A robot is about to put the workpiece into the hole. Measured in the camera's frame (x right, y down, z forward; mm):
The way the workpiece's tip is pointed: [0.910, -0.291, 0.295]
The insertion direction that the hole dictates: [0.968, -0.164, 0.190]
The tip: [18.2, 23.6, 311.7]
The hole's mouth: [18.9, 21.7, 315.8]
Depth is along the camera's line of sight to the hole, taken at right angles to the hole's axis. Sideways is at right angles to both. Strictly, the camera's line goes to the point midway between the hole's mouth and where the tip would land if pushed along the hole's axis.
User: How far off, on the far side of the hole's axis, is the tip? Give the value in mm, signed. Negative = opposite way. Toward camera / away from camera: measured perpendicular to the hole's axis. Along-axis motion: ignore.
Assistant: -3.6
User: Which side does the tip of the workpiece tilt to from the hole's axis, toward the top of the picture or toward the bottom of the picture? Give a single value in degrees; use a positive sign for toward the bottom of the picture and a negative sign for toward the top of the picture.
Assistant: -8.2
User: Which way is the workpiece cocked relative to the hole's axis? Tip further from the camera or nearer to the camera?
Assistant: further
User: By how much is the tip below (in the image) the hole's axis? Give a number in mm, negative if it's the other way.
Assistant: 2.1
